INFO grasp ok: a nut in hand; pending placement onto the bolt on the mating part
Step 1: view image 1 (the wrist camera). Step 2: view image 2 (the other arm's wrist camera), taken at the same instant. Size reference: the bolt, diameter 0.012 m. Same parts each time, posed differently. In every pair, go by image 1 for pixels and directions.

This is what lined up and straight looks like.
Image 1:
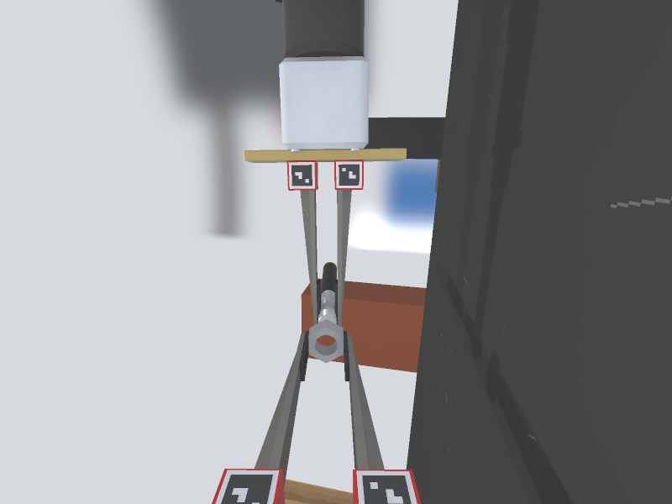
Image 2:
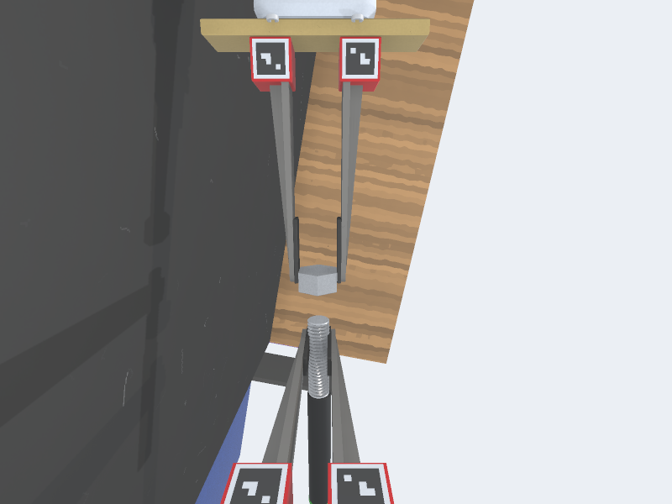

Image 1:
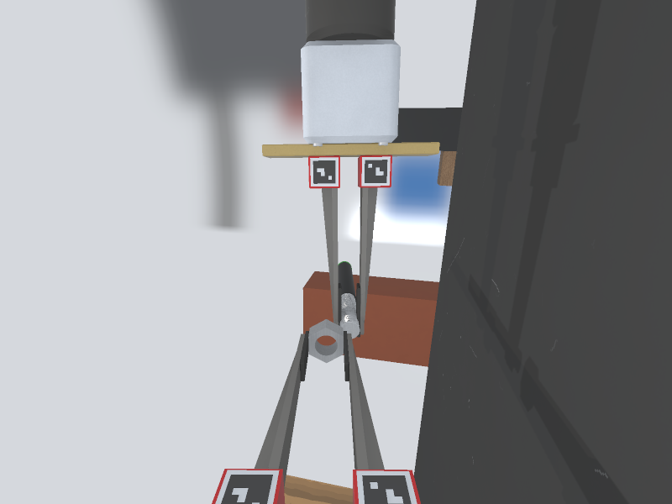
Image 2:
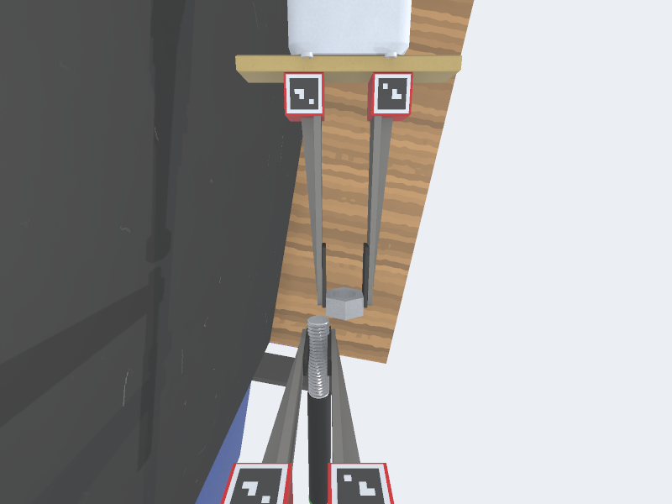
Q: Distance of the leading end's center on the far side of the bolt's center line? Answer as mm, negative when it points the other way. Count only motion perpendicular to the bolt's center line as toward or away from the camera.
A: 1.3
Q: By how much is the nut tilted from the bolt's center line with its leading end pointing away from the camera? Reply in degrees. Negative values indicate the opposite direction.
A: 0
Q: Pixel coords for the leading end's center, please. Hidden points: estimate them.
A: (326, 336)
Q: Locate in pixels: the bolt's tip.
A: (349, 330)
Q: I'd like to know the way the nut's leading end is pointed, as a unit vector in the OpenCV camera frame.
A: [0.02, -0.28, 0.96]

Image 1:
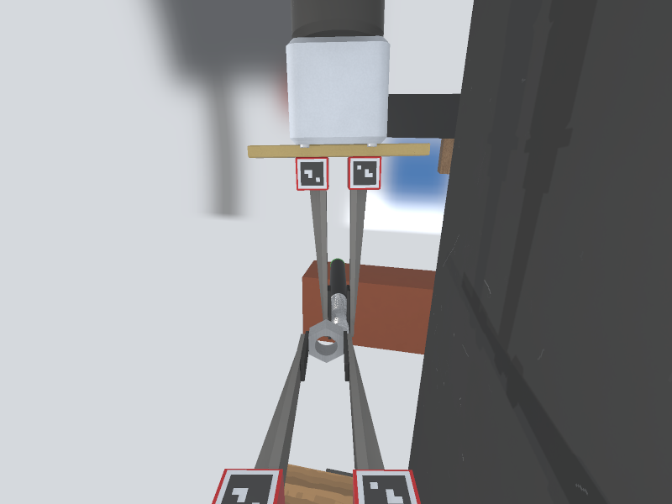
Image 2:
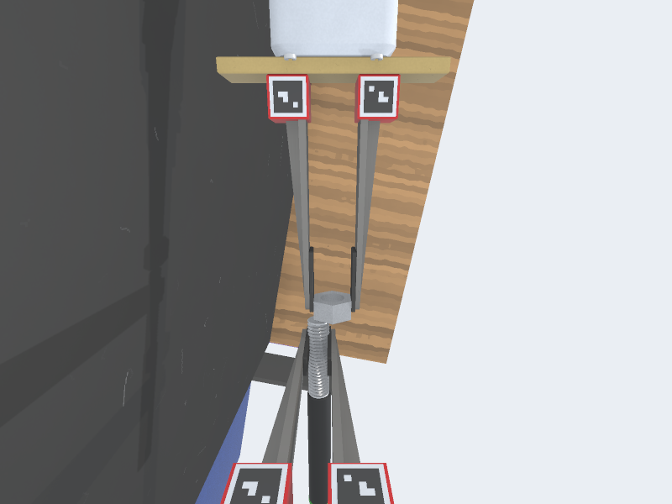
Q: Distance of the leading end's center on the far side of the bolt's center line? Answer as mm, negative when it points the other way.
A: 0.4
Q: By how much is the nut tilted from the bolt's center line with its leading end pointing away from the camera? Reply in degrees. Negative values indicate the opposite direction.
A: 0
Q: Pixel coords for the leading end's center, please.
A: (326, 335)
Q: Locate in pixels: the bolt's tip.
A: (339, 333)
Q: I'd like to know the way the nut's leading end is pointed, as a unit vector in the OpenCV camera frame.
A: [0.02, -0.31, 0.95]
